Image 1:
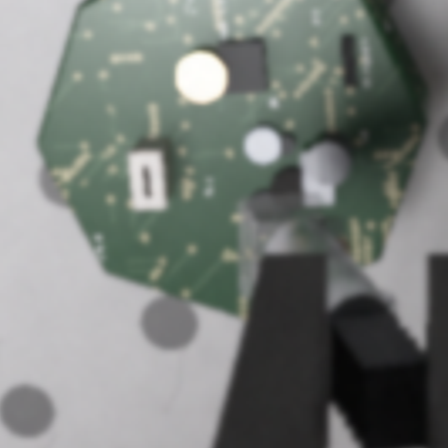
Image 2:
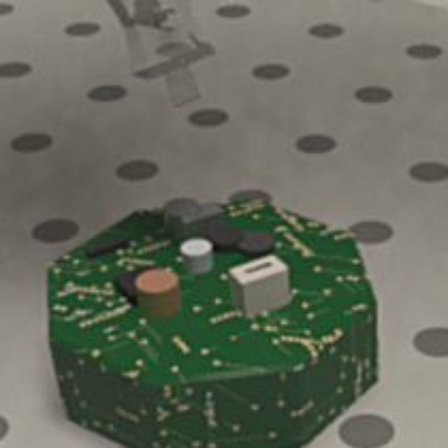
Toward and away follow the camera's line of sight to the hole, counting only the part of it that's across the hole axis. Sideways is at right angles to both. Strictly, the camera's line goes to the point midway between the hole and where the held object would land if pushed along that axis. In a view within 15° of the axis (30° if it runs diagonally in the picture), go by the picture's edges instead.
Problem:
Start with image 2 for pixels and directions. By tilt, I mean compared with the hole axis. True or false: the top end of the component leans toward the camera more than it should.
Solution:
False
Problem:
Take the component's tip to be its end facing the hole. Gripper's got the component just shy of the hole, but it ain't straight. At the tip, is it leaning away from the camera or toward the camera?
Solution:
Toward
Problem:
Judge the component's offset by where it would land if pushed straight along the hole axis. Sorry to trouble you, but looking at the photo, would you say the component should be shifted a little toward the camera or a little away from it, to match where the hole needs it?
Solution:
toward
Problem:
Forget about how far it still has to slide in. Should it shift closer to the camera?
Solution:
Yes
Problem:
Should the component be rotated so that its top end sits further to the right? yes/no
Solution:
yes
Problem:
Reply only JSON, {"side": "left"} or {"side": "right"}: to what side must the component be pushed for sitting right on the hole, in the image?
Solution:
{"side": "right"}
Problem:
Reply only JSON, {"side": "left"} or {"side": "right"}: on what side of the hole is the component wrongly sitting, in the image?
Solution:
{"side": "left"}
